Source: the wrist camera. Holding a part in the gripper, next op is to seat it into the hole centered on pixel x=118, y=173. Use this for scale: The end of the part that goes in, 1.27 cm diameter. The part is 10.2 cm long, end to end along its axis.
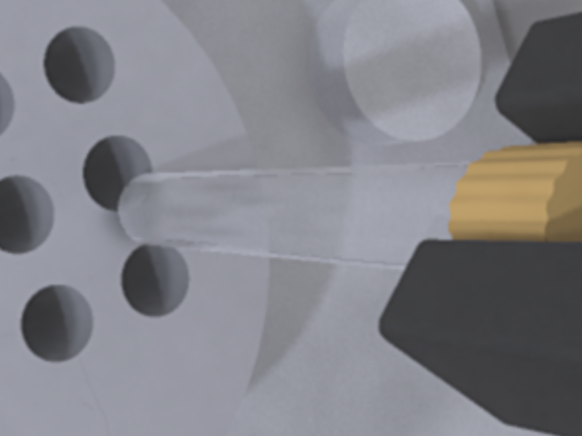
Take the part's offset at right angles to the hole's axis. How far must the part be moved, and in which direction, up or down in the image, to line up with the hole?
7 mm up

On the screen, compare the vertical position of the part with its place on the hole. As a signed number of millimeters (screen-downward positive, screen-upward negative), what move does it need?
-7 mm

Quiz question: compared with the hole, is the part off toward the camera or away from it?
Away from it
